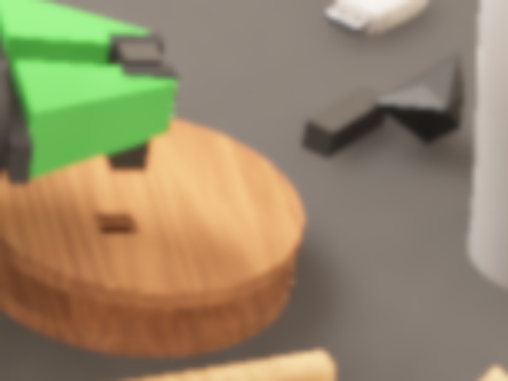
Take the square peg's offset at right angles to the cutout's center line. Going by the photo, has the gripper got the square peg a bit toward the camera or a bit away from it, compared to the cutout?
A bit toward the camera, 6.6 mm.
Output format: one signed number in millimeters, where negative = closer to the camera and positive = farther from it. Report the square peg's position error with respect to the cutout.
-6.6
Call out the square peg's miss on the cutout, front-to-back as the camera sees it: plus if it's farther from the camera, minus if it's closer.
-6.6 mm
